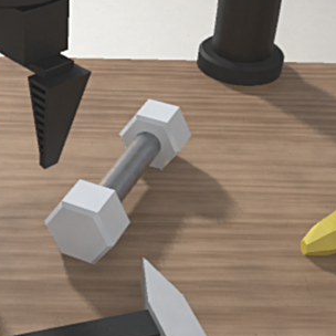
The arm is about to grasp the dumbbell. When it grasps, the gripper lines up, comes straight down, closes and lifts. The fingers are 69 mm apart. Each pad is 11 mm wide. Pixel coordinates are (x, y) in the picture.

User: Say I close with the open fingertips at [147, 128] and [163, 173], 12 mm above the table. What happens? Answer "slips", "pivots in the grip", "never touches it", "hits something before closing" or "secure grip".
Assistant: pivots in the grip
